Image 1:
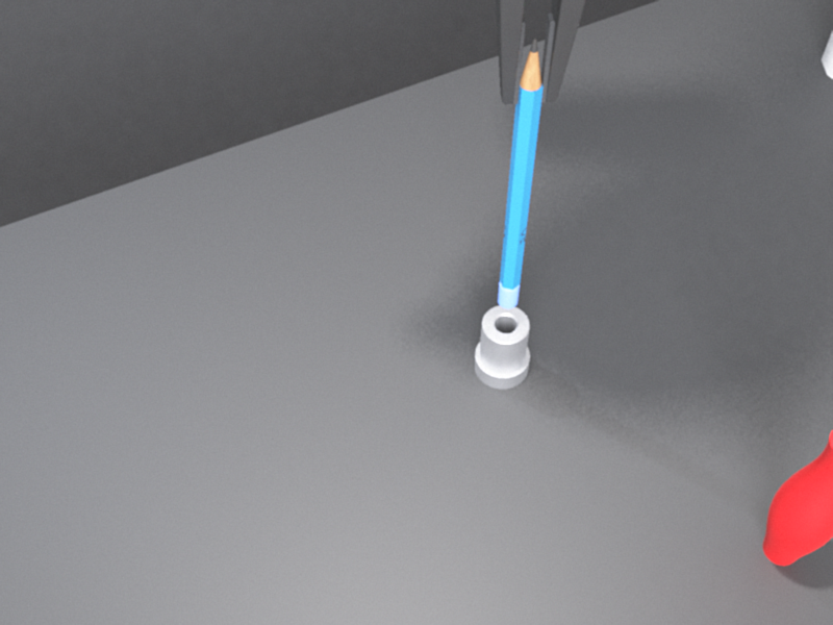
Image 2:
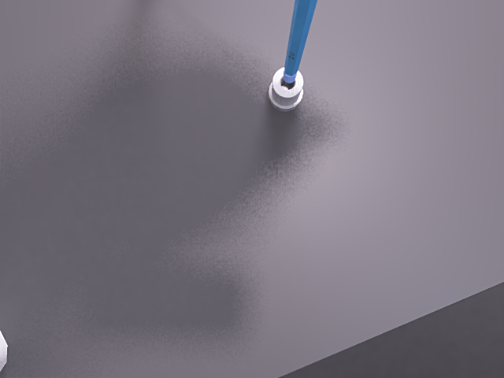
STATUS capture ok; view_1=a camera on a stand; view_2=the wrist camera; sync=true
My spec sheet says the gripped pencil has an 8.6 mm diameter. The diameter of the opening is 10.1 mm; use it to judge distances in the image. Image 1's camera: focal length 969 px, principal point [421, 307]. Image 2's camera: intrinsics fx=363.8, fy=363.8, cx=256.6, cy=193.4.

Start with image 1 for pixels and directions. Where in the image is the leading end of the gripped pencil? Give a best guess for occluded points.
[507, 302]
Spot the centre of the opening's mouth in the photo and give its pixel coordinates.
[505, 323]
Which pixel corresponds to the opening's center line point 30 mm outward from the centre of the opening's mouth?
[510, 281]
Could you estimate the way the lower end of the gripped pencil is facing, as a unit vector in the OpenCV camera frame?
[0.01, 0.61, 0.80]
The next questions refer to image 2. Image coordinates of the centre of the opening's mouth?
[287, 82]
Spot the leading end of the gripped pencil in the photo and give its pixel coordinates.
[289, 76]
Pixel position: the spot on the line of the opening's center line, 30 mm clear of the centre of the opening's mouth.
[291, 67]
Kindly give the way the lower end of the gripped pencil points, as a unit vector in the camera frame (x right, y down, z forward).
[0.02, -0.01, 1.00]
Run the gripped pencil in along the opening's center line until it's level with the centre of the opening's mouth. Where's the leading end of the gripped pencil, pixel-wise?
[287, 83]
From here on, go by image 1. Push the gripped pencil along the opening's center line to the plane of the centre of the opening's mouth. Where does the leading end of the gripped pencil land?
[505, 322]
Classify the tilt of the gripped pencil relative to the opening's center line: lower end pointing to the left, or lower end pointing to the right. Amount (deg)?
0°
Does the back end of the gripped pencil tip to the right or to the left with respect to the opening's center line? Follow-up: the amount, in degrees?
0°
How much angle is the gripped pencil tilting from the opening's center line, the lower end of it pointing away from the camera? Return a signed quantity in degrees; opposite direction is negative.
0
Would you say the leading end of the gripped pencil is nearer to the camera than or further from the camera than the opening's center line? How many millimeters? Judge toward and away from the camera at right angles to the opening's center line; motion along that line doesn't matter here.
0.8 mm further
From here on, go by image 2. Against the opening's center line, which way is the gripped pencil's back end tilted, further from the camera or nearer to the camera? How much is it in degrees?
0°
